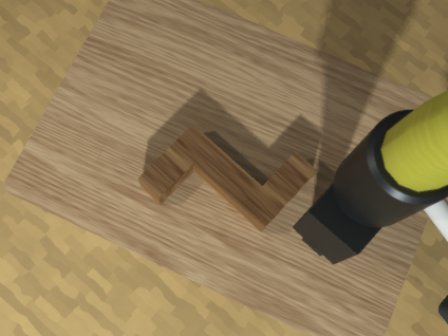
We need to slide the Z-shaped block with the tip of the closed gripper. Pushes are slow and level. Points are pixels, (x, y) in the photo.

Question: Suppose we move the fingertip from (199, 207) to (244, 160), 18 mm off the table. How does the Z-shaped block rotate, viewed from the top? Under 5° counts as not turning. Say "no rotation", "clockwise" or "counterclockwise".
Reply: no rotation
